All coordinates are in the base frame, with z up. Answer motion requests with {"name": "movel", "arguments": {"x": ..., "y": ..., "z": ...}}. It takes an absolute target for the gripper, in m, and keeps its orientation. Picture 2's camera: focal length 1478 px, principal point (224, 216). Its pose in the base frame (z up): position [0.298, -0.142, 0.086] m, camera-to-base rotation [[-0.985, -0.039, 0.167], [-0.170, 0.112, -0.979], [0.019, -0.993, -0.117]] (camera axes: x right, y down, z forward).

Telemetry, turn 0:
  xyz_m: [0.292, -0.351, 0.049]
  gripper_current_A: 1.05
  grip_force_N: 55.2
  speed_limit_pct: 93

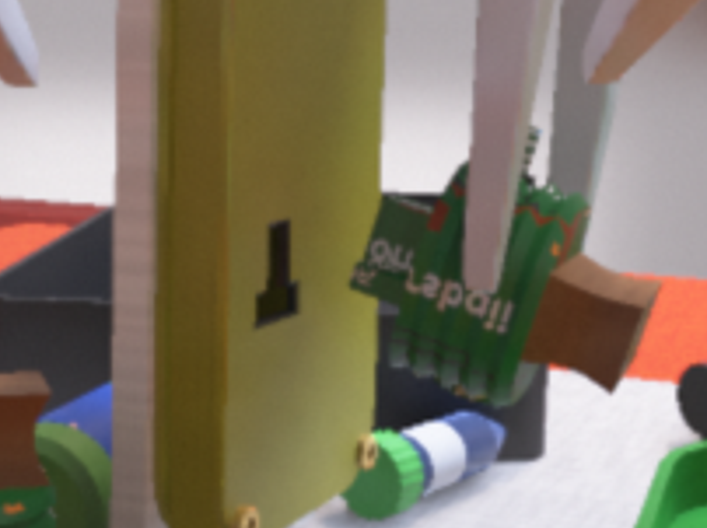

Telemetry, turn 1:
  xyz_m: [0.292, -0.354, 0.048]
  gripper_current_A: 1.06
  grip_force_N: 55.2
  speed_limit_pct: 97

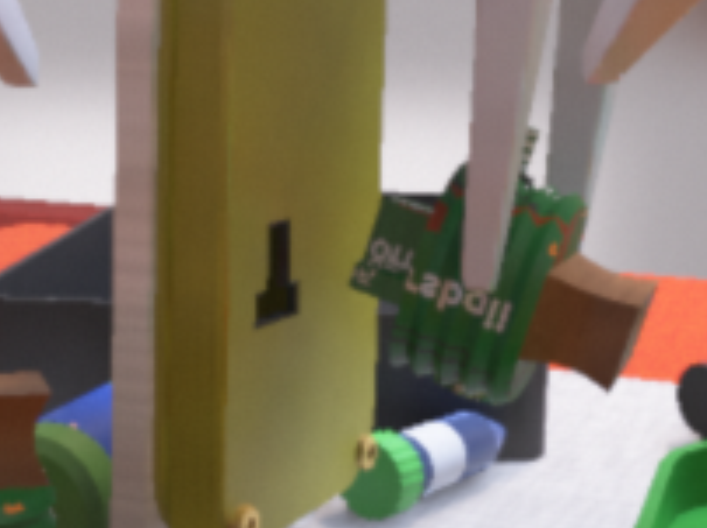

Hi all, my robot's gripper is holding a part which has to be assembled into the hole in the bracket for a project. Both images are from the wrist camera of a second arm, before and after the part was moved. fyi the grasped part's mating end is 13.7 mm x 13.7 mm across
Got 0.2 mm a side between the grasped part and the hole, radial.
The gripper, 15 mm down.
{"name": "movel", "arguments": {"x": 0.292, "y": -0.354, "z": 0.033}}
